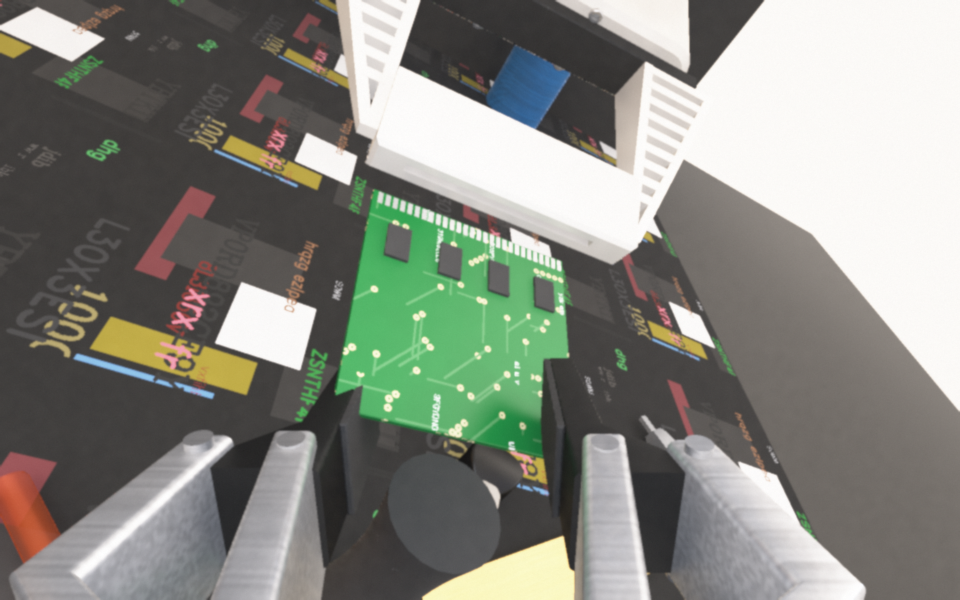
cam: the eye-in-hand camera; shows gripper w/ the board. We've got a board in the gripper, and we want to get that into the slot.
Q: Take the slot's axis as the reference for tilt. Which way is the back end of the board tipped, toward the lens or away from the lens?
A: Toward the lens
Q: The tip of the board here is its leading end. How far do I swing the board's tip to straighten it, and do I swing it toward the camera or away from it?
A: 7.5°, toward the camera
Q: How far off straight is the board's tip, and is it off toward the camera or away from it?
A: 7.5°, away from the camera
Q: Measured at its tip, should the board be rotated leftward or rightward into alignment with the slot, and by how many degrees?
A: Rightward, 6.4°
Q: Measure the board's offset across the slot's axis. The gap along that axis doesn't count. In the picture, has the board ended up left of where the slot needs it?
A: Yes
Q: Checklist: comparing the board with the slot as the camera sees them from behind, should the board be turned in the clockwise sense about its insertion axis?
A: No
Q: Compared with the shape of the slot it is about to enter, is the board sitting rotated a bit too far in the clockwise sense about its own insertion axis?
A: Yes
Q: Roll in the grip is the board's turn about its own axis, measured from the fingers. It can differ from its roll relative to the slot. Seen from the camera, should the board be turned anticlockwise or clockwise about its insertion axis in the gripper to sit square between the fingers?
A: Anticlockwise
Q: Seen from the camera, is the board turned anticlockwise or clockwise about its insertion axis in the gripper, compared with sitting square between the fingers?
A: Clockwise
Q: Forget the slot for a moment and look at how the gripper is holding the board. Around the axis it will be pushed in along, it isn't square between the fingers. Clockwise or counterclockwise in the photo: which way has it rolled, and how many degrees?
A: clockwise, 28.7 degrees
